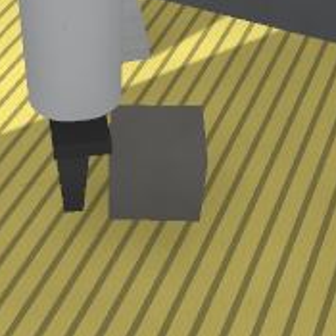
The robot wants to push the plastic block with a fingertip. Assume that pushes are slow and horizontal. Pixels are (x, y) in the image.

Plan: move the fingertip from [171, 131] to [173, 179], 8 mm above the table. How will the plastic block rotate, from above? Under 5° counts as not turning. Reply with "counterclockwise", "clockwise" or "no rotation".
clockwise
